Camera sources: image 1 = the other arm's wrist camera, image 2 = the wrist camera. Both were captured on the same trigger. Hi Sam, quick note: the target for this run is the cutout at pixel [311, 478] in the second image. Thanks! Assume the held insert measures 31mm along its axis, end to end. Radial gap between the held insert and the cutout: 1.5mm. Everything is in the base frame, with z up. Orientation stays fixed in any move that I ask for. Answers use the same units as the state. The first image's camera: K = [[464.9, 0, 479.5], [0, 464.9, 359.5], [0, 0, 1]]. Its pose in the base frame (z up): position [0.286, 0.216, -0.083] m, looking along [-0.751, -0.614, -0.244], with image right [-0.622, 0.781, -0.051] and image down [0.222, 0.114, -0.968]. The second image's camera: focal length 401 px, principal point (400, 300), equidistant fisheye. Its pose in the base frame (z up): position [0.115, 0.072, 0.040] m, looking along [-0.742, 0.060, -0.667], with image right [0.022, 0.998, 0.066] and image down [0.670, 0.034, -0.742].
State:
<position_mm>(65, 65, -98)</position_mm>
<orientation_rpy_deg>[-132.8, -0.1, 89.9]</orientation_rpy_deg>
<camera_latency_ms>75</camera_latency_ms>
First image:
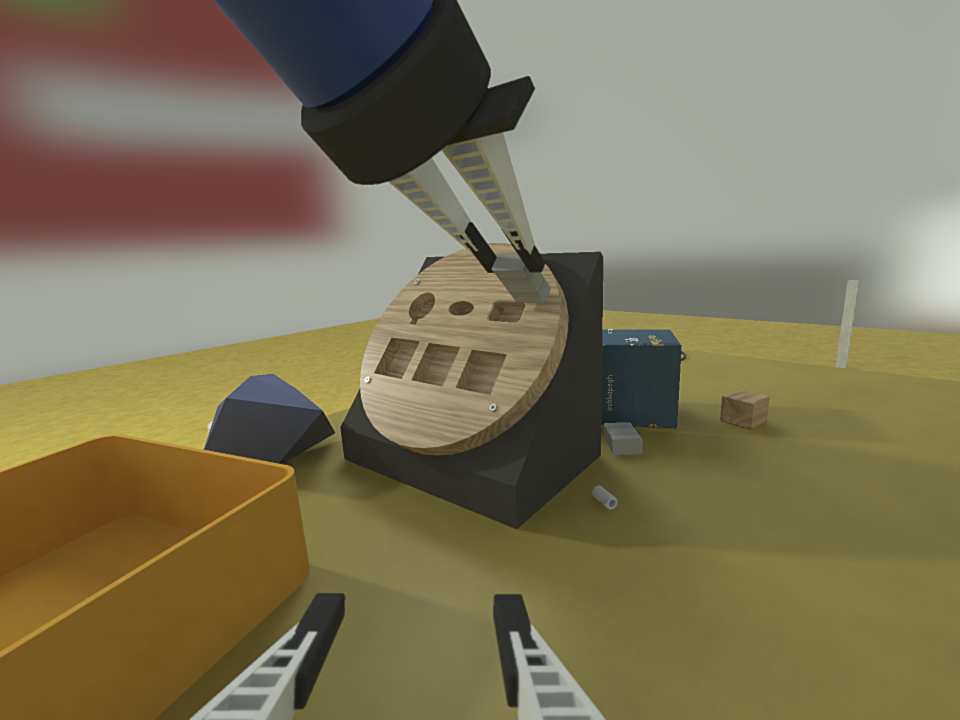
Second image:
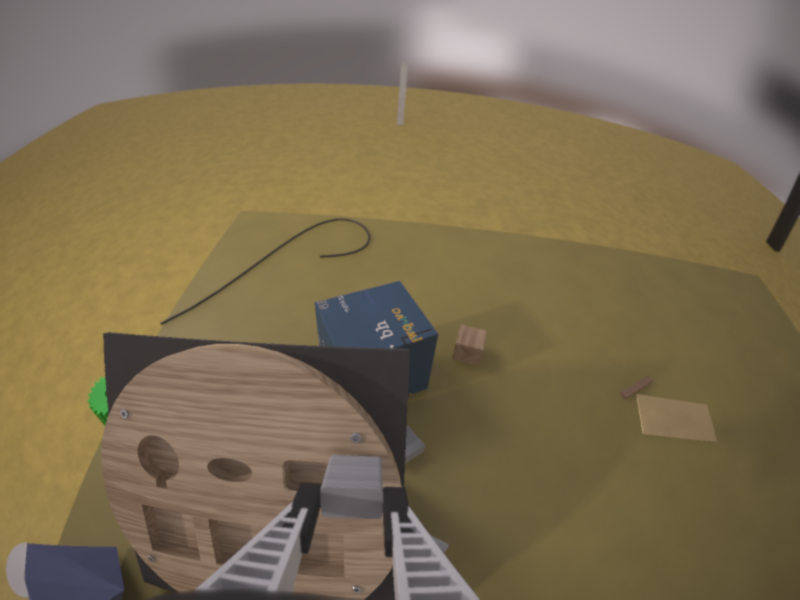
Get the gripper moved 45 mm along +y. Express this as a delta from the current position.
(0, 45, 0)
